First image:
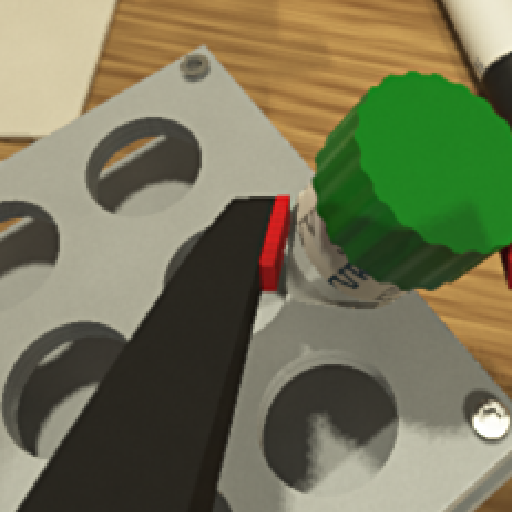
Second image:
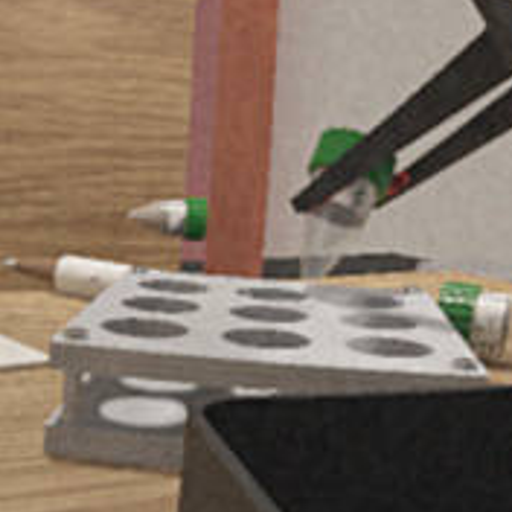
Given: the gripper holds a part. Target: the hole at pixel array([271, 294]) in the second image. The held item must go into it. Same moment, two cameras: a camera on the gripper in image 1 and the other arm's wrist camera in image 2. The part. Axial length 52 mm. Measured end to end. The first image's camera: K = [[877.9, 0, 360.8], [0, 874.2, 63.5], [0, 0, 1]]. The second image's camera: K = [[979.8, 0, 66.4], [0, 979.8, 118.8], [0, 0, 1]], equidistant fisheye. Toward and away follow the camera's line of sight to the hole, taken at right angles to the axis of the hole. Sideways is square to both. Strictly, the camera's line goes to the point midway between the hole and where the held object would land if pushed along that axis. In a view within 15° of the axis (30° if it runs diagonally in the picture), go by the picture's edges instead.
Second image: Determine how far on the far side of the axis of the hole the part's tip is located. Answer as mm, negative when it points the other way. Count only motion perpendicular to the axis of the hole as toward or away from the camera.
+9.8

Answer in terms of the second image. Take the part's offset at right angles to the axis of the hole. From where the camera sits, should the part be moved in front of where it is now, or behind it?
in front

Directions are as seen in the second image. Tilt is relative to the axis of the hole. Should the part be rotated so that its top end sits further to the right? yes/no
no

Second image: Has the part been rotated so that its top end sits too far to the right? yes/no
yes

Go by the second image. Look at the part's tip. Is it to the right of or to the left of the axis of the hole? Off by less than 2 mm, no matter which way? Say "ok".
right

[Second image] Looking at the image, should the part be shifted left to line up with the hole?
Yes
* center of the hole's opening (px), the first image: [226, 279]
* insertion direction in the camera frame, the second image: [-0.06, 1.00, 0.02]
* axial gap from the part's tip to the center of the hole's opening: 4.8 mm
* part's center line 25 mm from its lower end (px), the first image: [362, 232]

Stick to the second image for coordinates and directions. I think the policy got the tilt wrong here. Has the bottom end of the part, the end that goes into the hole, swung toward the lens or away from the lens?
toward

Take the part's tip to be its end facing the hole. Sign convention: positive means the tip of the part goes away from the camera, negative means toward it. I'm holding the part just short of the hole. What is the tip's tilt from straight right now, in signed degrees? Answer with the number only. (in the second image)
-25
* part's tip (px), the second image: [308, 278]
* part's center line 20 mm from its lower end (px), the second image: [329, 226]
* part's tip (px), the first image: [301, 286]
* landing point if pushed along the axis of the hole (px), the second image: [307, 291]
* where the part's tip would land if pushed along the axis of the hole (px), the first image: [303, 297]
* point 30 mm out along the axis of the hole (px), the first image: [196, 205]

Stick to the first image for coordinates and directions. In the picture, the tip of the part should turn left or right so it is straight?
right

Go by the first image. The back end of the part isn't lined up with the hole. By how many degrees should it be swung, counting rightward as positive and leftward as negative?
-28°
